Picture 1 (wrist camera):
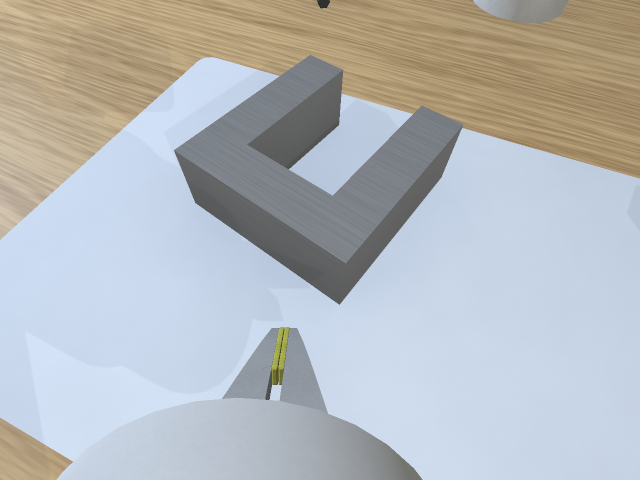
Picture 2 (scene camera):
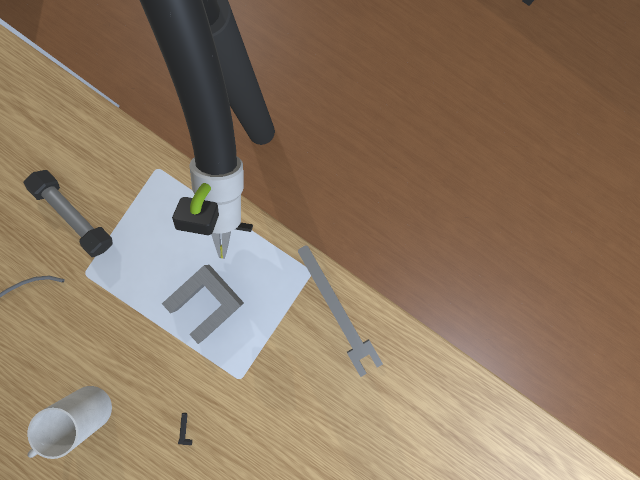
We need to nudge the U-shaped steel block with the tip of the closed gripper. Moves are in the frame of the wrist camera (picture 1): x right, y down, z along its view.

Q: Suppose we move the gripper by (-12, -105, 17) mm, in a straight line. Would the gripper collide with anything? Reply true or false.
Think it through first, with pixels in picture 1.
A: Path of the gripper's tip: (284, 334) to (258, 71)
Height above the table: 10 mm to 53 mm
After 34 mm, a finger hits the U-shaped steel block at (287, 236).
Answer: true
